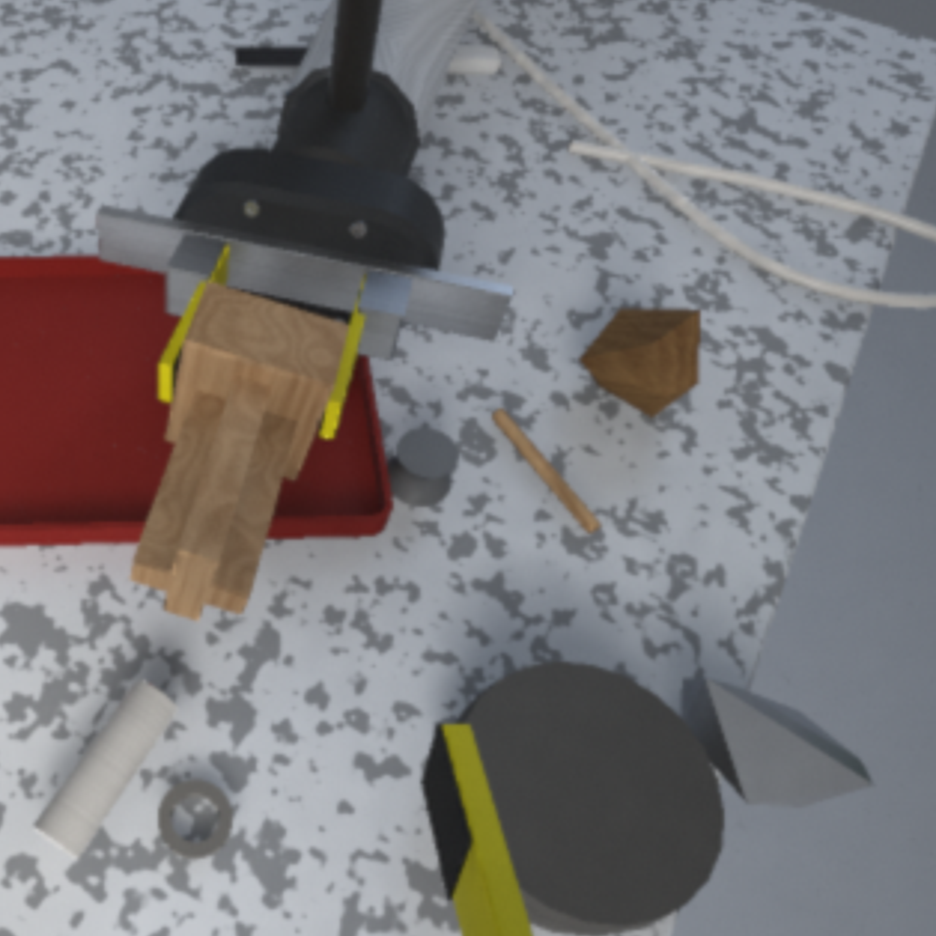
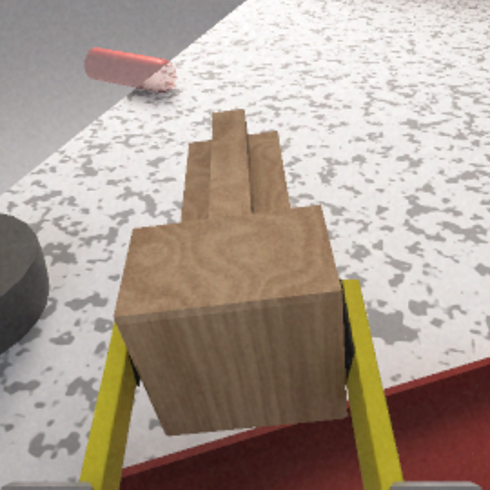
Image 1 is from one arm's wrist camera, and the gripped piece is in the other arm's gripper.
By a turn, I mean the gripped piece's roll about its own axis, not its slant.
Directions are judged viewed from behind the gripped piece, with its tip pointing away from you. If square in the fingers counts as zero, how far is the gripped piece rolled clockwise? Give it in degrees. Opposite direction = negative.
-8
